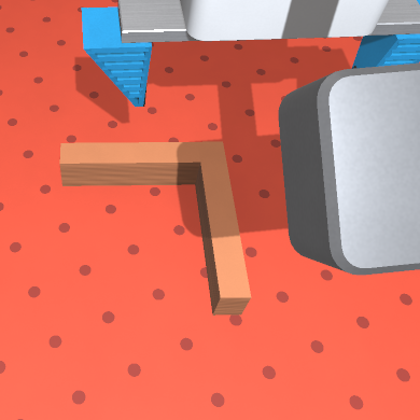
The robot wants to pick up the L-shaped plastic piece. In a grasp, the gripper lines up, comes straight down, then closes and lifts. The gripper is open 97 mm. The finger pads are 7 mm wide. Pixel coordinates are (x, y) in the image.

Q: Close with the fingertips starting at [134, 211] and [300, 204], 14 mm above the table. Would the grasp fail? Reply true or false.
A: false
